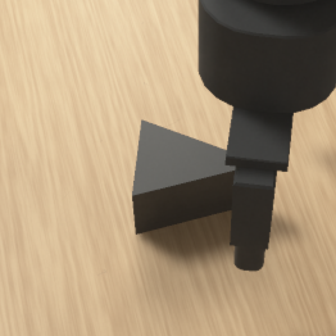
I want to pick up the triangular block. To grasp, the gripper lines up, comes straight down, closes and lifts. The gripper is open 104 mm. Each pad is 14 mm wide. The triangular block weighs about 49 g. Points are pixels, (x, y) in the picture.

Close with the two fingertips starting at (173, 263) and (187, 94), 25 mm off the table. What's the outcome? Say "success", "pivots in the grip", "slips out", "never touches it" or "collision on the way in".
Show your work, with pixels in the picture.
Way in: clear.
The fingers overlap it by 12 mm from their tips.
Width at the pads: 32 mm
Once gripped, the pads press on it about 20° from head-on.
Weight: about 49 g
Center of mass: (179, 179), 1 mm horizontally from the middle of where it's gripped
The pads can hold that.
Answer: success
